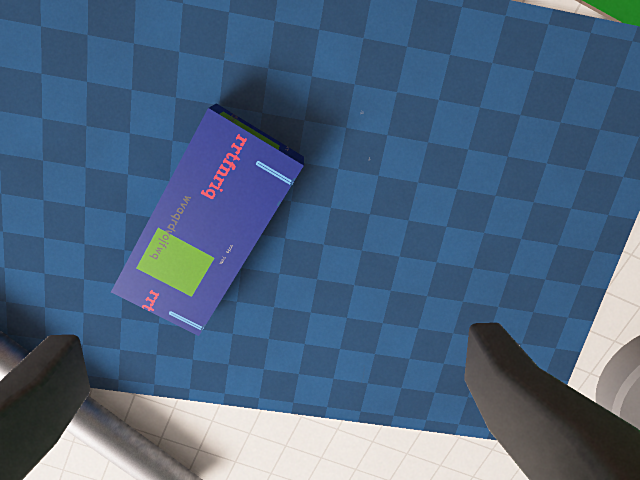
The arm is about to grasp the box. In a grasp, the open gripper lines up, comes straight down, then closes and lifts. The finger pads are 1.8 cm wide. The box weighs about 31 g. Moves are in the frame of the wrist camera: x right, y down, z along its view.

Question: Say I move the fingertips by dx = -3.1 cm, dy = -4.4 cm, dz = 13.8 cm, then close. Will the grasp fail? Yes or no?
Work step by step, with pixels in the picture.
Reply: Open fingertips: [148, 215] and [331, 211]
Their height above the table: 0.7 cm
Way in: a finger hits the box at [140, 241].
Answer: Yes
